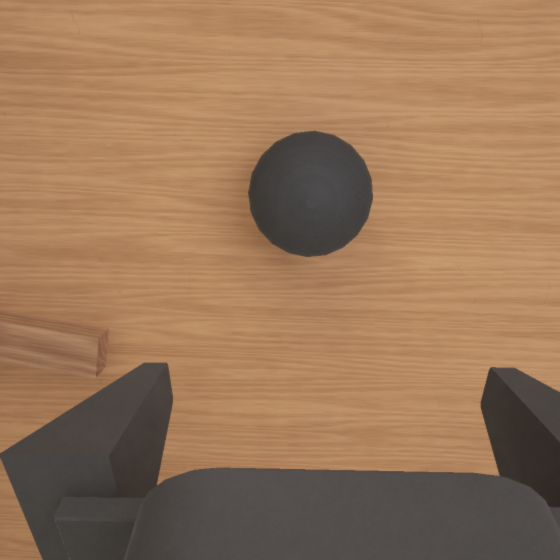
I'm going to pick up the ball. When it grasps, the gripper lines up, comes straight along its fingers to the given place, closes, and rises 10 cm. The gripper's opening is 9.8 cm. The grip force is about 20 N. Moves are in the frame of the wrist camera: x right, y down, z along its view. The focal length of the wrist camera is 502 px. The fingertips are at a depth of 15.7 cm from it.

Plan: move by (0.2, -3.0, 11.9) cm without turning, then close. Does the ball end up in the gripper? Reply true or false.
false
